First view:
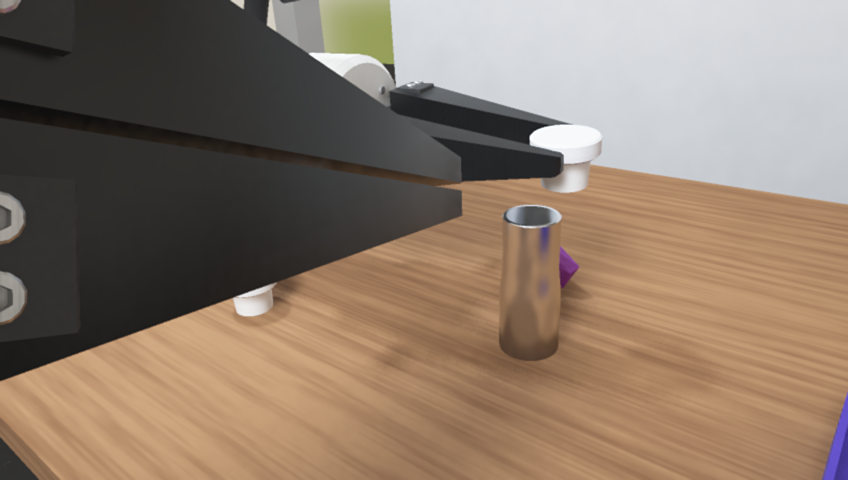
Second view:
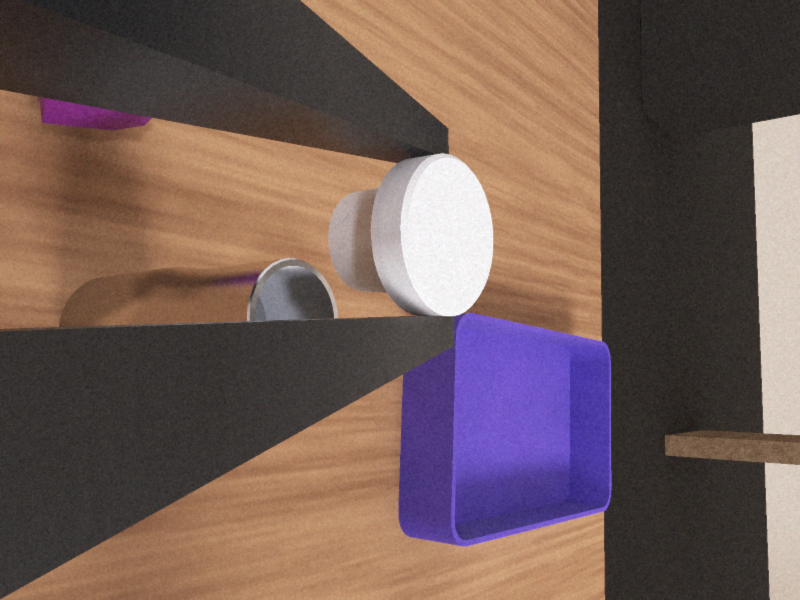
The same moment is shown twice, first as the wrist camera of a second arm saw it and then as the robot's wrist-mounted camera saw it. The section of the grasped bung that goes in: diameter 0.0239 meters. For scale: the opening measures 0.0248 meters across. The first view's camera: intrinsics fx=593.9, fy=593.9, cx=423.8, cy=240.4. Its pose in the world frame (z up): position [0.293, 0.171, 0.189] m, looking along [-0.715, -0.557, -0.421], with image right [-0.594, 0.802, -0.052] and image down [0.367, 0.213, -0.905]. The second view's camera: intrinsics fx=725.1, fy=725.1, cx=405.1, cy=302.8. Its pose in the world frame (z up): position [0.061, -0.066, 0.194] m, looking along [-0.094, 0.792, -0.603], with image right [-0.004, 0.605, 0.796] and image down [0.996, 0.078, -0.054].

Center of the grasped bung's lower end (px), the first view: (564, 183)
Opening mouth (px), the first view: (531, 215)
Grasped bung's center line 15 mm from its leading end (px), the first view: (565, 154)
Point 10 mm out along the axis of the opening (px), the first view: (532, 196)
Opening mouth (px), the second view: (296, 320)
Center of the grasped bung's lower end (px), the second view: (362, 241)
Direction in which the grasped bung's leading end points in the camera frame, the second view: [-0.79, 0.01, 0.61]
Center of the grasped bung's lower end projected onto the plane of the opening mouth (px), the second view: (323, 247)
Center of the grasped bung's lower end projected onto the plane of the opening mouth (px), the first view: (563, 206)

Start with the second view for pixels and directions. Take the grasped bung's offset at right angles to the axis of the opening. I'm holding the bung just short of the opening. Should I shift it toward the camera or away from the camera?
I should shift it toward the camera.

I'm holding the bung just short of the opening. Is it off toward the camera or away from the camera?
It's off away from the camera.

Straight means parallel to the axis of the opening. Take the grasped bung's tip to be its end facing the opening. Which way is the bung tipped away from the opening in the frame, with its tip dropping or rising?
rising

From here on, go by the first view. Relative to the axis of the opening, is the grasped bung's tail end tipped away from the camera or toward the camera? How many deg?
3 degrees toward

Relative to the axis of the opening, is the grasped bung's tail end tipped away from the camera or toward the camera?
Toward
